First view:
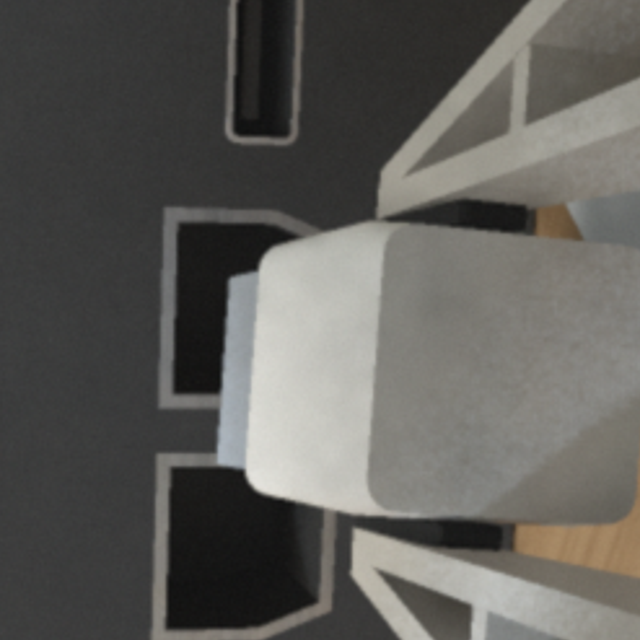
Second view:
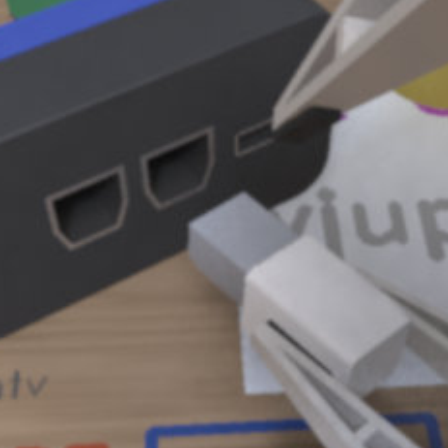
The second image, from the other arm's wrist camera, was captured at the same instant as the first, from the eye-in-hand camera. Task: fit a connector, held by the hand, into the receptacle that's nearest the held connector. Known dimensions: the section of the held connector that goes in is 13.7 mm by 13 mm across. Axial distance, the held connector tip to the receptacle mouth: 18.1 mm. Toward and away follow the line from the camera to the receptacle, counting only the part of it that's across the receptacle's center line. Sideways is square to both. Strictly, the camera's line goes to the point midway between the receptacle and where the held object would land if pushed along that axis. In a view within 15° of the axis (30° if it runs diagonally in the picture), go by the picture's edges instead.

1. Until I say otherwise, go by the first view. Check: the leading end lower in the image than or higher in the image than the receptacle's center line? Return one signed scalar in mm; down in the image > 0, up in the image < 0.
2.5
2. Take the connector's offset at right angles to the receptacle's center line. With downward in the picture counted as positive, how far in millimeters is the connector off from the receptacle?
+2.5 mm
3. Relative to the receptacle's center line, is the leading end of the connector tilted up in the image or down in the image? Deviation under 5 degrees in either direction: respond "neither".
down
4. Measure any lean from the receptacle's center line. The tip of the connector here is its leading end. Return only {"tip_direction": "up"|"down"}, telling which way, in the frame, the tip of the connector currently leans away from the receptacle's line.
{"tip_direction": "down"}
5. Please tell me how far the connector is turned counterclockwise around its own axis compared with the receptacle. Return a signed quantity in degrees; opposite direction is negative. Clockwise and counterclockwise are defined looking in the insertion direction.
-4
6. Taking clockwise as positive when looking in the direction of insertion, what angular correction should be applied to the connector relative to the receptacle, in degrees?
-4°
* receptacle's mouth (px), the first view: (254, 309)
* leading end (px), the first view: (307, 377)
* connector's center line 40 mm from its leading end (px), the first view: (496, 377)
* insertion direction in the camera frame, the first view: [-0.27, -0.21, 0.94]
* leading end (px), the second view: (214, 232)
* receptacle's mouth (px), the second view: (179, 171)
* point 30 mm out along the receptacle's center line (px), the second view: (261, 266)
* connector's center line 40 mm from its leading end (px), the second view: (365, 359)
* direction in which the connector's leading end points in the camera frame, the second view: [-0.68, -0.62, 0.40]
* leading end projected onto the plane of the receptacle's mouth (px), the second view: (167, 176)
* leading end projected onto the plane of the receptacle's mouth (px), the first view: (252, 343)
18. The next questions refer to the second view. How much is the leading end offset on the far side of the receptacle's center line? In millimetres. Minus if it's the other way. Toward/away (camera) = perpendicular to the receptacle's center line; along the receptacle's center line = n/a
-1.3
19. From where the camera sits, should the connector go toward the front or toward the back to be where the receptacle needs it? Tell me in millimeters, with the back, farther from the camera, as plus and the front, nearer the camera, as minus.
+1.3 mm
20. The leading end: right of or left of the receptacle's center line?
left
